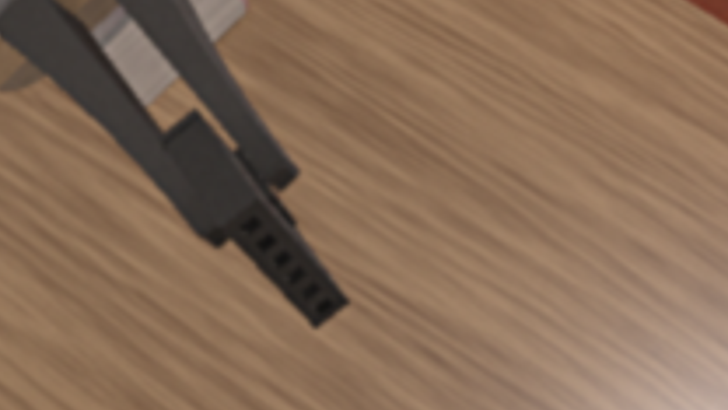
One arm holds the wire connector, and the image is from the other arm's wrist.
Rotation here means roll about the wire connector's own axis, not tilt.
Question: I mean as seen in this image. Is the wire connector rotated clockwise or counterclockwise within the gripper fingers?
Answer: clockwise
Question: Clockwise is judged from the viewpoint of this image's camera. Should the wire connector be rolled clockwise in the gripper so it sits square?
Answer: no
